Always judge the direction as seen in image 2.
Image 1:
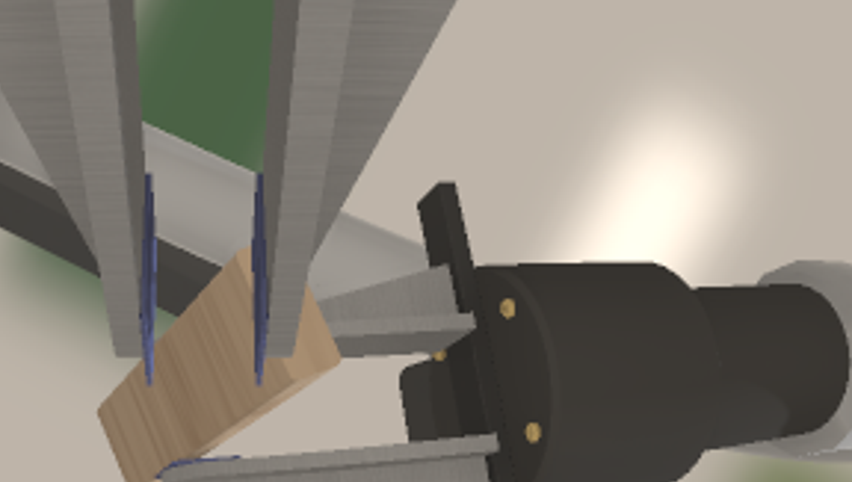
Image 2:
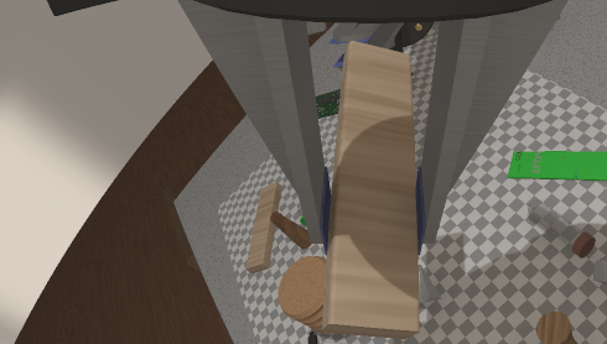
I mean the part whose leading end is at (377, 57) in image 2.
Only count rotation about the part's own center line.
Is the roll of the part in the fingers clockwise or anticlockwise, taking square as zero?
Clockwise
